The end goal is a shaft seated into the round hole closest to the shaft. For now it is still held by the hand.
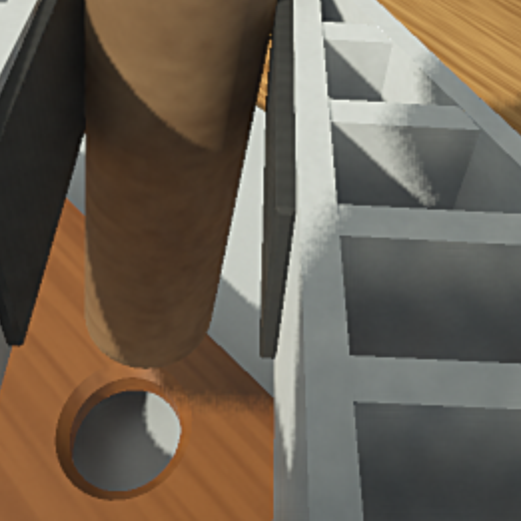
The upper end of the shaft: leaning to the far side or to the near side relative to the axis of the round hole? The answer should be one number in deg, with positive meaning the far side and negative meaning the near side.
-3.1

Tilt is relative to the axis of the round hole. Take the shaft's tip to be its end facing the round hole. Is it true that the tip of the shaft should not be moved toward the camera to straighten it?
No

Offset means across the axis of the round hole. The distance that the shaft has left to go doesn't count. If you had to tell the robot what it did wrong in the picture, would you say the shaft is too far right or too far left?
I'd say it's too far right.

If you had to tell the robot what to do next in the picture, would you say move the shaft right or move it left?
I'd say move it left.

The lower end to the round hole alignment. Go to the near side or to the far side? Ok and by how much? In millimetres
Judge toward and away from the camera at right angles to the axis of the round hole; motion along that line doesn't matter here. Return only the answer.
1.1 mm to the near side

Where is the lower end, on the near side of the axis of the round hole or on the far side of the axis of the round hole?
far side

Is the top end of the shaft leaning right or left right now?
Right

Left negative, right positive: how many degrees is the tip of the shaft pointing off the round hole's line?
-6.7°

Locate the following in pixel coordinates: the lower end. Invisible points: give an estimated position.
(148, 315)

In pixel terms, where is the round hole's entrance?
(124, 425)

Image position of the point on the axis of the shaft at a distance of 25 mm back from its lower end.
(161, 195)

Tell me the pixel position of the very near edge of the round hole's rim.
(132, 483)

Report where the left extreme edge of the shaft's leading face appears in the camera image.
(100, 323)

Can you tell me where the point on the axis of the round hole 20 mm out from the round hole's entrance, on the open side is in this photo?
(111, 357)

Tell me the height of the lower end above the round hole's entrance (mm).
26.1

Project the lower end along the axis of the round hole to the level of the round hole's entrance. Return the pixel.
(160, 408)

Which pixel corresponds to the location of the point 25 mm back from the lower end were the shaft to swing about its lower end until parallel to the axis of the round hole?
(133, 190)
